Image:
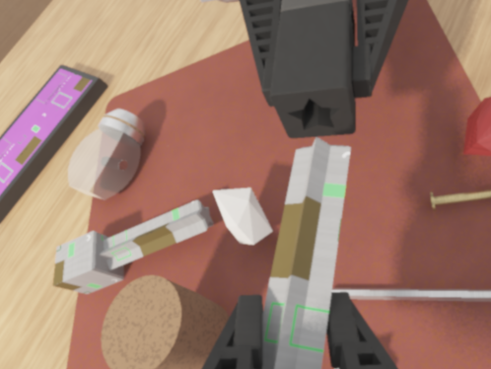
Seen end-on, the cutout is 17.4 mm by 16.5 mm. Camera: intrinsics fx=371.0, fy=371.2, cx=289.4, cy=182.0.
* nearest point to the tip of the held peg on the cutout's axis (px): (312, 154)
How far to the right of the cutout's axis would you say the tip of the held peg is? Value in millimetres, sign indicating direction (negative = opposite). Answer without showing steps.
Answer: 4
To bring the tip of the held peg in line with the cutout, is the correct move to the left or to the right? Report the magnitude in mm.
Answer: 4 mm left
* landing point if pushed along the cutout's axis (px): (327, 111)
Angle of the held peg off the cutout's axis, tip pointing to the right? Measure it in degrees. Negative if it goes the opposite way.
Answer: 6
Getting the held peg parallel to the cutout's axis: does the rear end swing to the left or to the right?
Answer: right
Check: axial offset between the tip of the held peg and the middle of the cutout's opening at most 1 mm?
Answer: no
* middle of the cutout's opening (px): (314, 116)
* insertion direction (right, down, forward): [0.08, -0.90, 0.44]
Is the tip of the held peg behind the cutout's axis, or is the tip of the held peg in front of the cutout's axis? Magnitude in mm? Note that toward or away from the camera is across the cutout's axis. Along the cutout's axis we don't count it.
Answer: 3 mm in front
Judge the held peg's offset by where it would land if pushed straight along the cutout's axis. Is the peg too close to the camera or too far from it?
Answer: Too close
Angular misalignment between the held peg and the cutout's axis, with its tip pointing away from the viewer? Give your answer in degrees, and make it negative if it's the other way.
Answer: -1
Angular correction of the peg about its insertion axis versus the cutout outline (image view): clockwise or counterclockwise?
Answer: clockwise
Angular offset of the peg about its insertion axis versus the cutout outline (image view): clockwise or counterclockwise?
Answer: counterclockwise
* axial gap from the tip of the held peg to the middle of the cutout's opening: 14 mm
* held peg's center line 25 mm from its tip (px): (312, 229)
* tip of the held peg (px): (325, 150)
